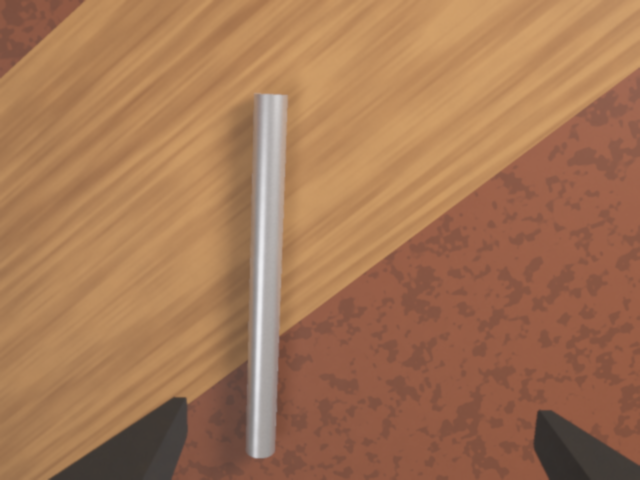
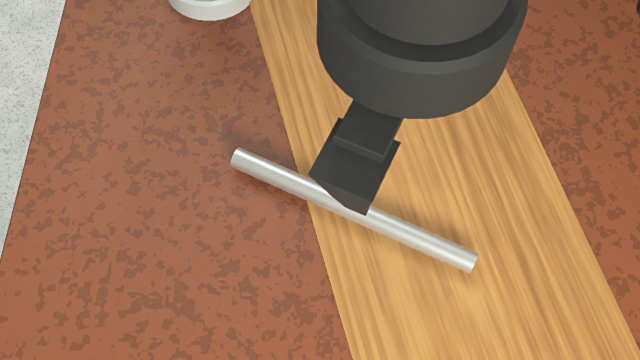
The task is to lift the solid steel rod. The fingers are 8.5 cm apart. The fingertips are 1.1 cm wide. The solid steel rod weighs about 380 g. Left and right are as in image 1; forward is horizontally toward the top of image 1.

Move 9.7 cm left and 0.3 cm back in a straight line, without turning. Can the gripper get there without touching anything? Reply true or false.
true
